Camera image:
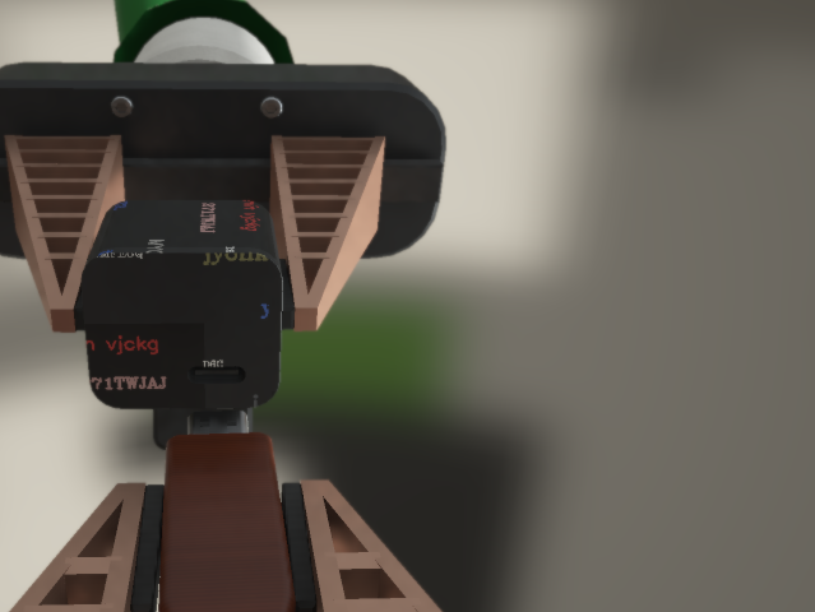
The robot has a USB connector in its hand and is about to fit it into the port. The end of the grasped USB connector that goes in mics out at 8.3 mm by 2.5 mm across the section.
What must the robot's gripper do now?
It's lined up and straight, so push it straight in.
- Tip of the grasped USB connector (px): (217, 417)
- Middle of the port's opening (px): (216, 375)
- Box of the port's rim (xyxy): [187, 366, 245, 383]
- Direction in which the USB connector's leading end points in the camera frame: [-0.07, -0.42, 0.90]
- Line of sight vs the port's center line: 32°
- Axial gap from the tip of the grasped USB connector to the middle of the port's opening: 10.8 mm
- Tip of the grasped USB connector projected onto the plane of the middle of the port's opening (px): (218, 376)
